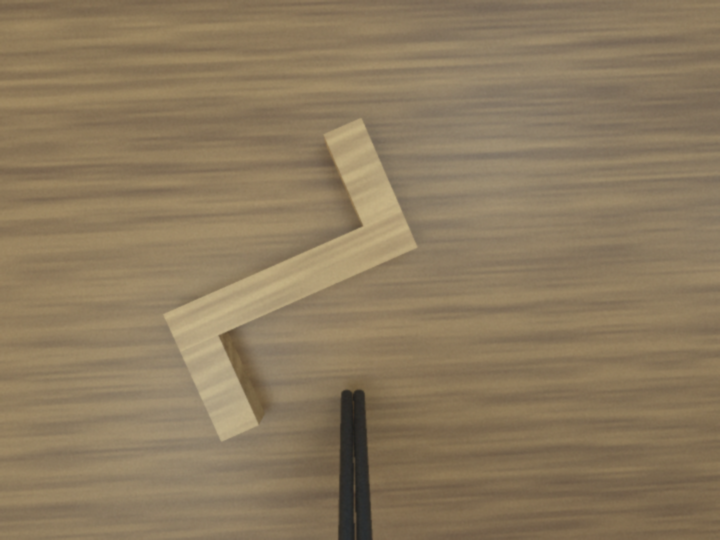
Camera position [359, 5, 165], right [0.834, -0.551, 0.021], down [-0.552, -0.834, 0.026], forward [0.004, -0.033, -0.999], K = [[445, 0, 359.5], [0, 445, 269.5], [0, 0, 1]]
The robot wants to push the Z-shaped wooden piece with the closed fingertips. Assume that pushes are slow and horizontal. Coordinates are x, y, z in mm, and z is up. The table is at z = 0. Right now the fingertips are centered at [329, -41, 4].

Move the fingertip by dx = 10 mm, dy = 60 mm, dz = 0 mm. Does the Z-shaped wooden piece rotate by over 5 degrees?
No.

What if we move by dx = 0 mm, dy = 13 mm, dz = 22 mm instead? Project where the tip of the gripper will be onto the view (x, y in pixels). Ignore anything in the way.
[330, 398]

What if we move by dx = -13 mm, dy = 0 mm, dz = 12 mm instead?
[321, 442]
